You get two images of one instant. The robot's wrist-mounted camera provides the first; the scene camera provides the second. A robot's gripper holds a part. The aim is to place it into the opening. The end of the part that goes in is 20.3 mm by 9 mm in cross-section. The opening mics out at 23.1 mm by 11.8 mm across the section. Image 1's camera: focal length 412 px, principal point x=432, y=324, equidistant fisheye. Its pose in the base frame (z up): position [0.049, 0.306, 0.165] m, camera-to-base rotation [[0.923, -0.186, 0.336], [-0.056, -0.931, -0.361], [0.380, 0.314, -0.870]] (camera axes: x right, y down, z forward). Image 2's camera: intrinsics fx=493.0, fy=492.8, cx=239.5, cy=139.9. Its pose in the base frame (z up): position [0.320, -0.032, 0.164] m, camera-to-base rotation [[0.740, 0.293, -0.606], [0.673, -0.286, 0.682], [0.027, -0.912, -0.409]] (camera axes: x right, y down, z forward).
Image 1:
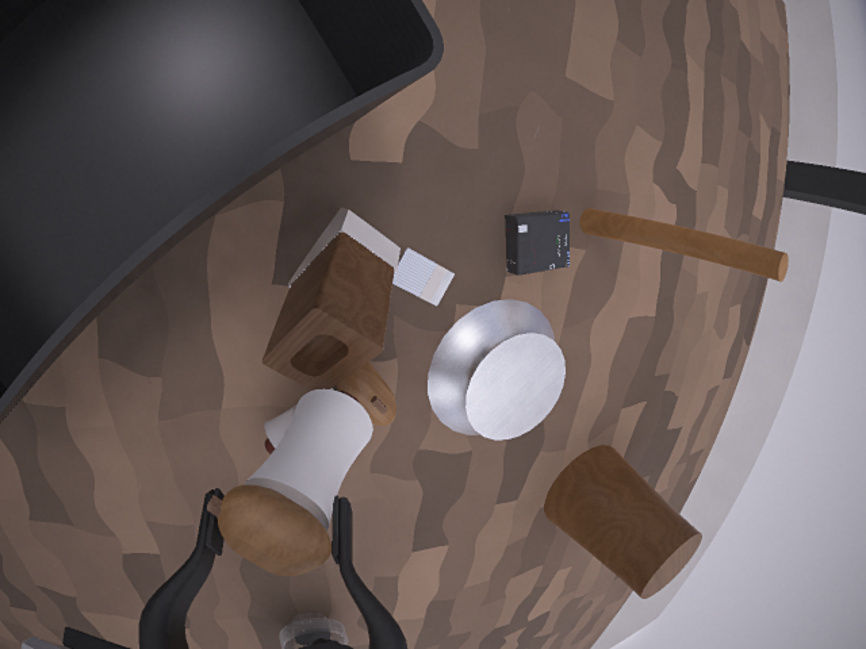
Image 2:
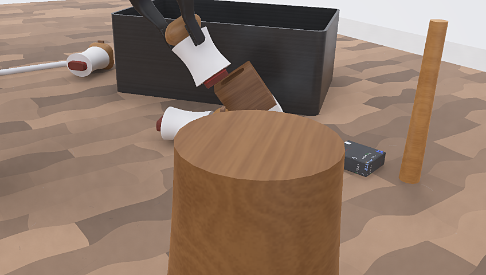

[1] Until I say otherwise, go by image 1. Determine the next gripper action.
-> Tilt the part's back end 16° right and 7° farther from the camera, pivoting on its tip. Twist it 13° clockwise, as seen from its back end. Move the part 10.5 mm left and 15.7 mm closer to the camera. Then guide it straight in.
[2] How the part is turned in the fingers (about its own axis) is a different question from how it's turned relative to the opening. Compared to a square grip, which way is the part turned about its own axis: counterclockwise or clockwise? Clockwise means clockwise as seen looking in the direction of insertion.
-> clockwise
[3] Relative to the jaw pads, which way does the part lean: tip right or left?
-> right
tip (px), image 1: x=340, y=409
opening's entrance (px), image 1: x=318, y=356
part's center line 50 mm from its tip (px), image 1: x=268, y=537
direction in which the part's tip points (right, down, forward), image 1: [0.24, -0.55, 0.80]
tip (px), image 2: x=218, y=81
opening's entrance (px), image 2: x=232, y=76
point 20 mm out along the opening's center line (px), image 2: x=218, y=56
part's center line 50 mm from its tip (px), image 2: x=182, y=28
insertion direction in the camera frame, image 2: [0.55, 0.74, 0.39]
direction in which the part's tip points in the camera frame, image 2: [0.56, 0.82, 0.10]
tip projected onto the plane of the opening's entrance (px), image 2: x=223, y=89
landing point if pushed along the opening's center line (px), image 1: x=343, y=390
